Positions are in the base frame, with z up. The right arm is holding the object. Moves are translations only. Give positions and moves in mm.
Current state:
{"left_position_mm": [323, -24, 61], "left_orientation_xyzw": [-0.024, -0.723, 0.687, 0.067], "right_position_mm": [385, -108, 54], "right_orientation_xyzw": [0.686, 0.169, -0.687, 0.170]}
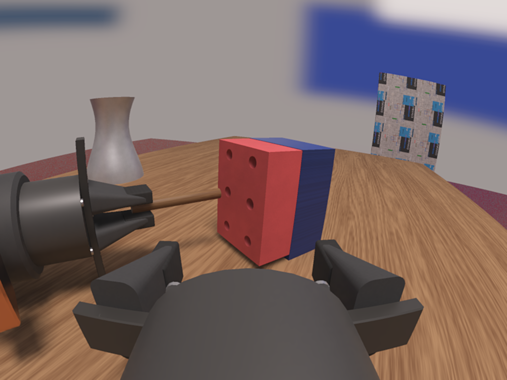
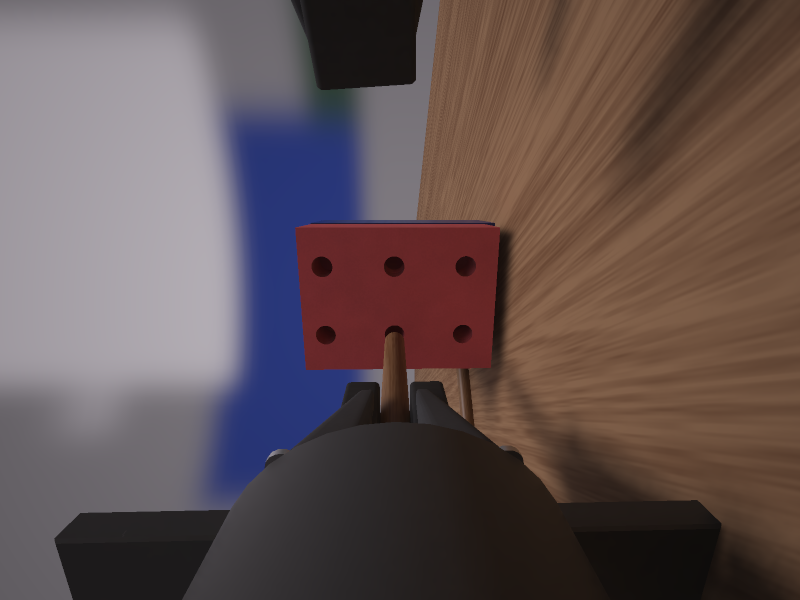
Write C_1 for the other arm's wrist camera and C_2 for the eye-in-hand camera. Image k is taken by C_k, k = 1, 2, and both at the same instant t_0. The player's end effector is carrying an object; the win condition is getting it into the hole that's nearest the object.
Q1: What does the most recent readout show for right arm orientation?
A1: [0.686, 0.169, -0.687, 0.170]
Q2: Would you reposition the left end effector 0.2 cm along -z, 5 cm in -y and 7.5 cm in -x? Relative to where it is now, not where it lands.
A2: [-75, -50, -2]
